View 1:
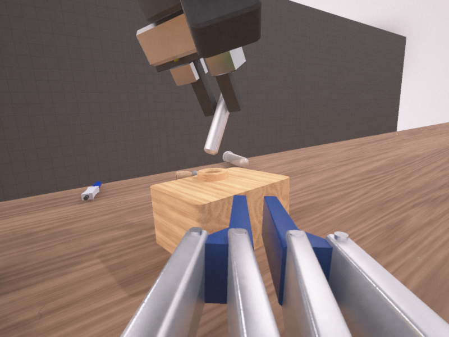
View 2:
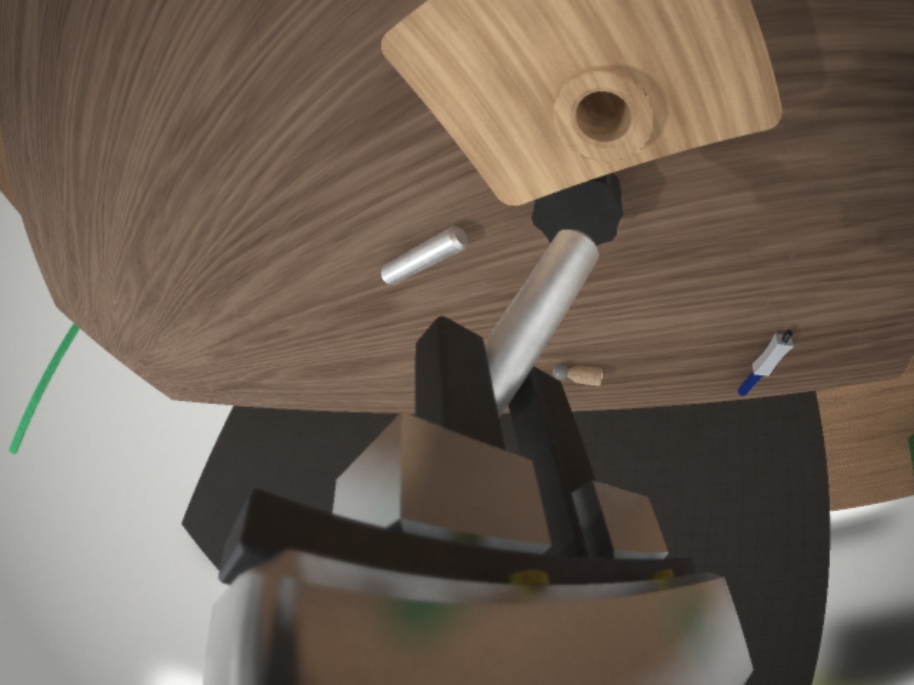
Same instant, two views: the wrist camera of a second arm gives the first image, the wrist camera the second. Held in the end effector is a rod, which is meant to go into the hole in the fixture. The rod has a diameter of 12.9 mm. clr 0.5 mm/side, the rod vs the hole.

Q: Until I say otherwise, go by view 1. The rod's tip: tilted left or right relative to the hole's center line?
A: Left
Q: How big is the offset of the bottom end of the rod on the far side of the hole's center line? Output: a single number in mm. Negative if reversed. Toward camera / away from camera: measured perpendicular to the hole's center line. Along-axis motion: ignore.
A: +32.4
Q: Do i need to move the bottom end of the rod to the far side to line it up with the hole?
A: No
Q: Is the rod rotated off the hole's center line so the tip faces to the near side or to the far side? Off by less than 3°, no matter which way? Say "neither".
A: Near side
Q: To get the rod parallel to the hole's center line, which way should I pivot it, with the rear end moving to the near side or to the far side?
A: Near side
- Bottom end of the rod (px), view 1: [210, 153]
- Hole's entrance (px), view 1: [212, 170]
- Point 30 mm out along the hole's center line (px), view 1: [210, 132]
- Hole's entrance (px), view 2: [603, 118]
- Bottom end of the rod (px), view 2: [580, 241]
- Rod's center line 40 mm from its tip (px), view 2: [502, 363]
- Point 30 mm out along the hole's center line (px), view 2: [610, 177]
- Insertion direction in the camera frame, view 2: [0.27, -0.81, 0.53]
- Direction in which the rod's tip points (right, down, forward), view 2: [0.56, -0.81, 0.16]
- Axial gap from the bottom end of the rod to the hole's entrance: 9.7 mm
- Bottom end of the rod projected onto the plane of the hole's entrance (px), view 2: [581, 220]
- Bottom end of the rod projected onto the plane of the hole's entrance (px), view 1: [210, 163]
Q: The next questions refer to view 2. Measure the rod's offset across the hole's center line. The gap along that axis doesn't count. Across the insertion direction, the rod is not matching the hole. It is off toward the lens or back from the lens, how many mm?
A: Back from the lens, 31.8 mm.
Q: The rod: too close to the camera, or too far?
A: Too far
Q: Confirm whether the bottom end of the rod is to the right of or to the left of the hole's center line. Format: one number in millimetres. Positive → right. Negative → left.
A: -6.4
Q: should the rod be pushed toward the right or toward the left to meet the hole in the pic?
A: toward the right
